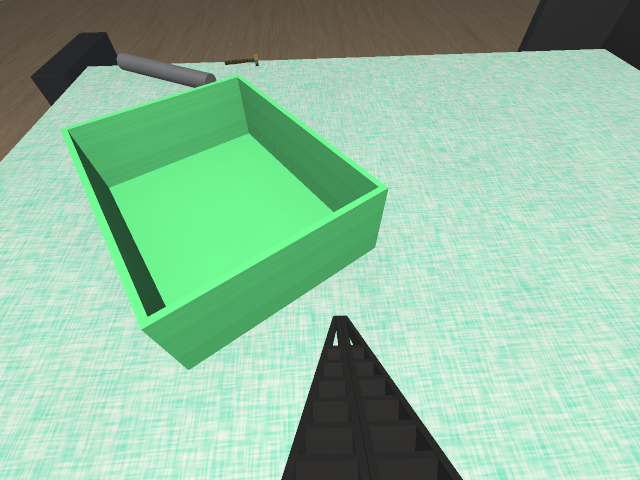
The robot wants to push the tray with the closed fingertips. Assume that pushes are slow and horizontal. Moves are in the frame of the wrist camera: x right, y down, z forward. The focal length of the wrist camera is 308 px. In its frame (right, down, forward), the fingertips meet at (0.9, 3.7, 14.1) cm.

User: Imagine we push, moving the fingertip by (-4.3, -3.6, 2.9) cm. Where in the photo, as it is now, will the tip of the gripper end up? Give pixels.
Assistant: (259, 241)

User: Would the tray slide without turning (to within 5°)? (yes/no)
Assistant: yes

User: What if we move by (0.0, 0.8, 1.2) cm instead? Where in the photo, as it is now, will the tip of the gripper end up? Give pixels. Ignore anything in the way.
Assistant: (339, 329)

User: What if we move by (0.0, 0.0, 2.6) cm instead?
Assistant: (336, 308)

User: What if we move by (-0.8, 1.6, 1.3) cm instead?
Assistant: (322, 346)

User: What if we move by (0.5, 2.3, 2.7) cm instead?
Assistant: (345, 349)

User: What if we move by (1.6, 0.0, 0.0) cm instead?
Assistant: (375, 320)

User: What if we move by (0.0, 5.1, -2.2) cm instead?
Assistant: (343, 466)

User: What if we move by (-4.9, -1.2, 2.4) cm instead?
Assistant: (246, 286)

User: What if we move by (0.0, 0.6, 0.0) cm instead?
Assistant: (340, 334)
